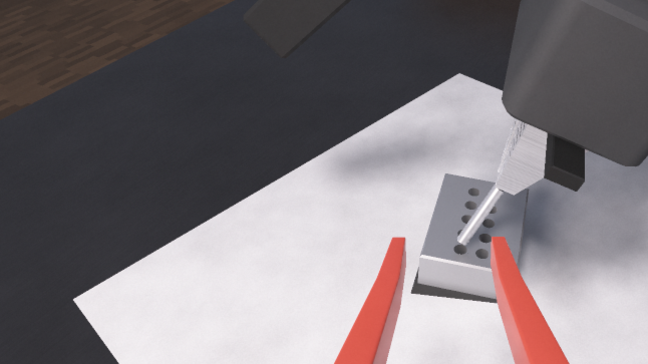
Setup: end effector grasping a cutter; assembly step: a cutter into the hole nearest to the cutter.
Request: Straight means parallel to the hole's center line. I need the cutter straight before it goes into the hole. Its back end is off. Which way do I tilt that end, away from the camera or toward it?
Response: Toward the camera.
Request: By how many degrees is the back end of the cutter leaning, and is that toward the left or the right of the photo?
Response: 24°, toward the right.
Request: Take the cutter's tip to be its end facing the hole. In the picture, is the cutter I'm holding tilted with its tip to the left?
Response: Yes
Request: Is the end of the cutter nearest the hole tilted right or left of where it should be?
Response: left
